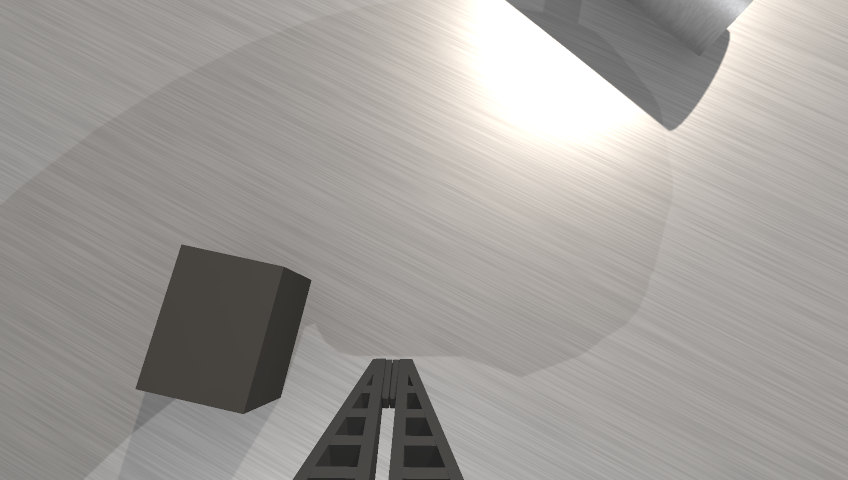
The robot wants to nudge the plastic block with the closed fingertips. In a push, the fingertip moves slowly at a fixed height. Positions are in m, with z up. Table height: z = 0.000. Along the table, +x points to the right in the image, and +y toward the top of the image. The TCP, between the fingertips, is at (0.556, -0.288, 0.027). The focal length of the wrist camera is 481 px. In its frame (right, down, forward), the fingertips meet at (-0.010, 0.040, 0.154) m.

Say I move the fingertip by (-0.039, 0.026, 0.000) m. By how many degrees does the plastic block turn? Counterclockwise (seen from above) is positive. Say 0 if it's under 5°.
16

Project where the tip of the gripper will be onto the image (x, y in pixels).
(274, 283)

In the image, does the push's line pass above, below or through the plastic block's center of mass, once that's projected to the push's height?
Above it

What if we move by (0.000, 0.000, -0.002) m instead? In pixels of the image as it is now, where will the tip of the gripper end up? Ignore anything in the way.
(393, 364)
